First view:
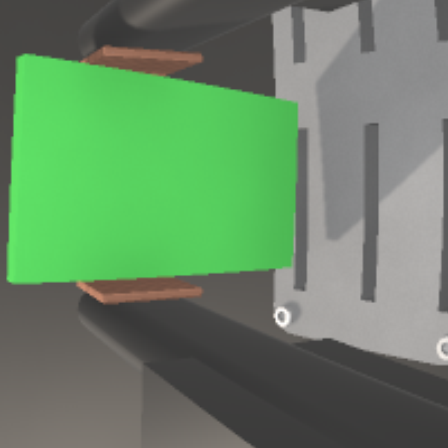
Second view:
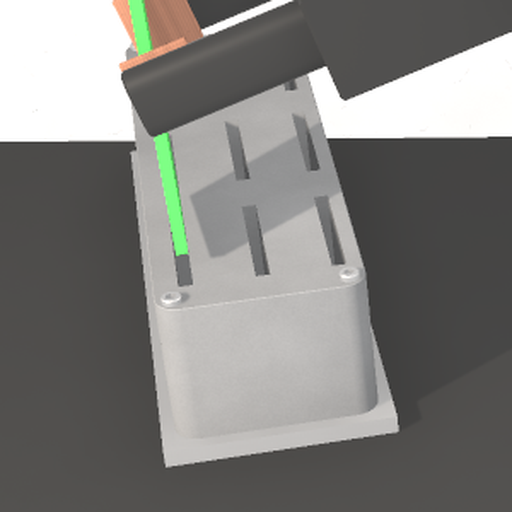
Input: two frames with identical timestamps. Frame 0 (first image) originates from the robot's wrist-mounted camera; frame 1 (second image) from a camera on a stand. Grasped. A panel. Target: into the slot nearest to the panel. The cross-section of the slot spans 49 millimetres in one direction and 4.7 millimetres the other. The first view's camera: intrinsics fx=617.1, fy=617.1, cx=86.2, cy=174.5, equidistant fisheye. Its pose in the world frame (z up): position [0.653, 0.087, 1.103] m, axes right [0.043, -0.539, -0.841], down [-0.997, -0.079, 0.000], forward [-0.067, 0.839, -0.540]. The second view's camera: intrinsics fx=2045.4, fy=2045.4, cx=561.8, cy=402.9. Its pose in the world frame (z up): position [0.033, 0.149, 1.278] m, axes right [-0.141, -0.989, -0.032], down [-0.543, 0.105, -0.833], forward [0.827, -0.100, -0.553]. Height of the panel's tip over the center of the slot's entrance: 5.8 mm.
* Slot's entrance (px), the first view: (302, 209)
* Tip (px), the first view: (291, 184)
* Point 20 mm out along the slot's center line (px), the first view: (258, 212)
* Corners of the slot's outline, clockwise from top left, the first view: (295, 128), (308, 127), (305, 291), (293, 289)
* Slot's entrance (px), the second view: (180, 249)
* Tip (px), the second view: (177, 223)
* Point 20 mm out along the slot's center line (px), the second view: (172, 195)
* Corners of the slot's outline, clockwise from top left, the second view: (168, 216), (182, 214), (193, 284), (178, 286)
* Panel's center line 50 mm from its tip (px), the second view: (151, 81)
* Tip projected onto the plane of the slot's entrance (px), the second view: (180, 238)
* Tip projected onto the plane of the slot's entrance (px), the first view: (303, 184)
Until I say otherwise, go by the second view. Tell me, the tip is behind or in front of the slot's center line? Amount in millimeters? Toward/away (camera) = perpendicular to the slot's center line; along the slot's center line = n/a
Behind, 7.6 mm
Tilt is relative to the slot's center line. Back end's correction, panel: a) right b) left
a
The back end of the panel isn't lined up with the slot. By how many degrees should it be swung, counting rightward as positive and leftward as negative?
+2°
